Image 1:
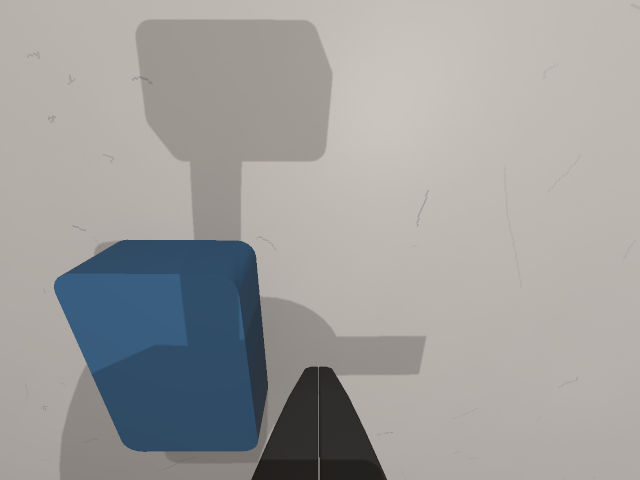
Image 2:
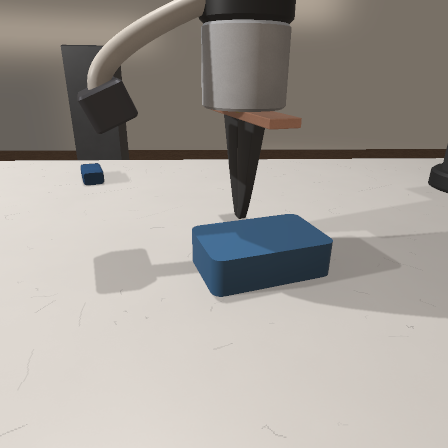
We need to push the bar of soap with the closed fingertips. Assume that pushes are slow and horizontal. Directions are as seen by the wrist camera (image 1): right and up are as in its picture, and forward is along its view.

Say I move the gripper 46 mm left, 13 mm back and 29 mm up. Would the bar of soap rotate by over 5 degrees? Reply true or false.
true
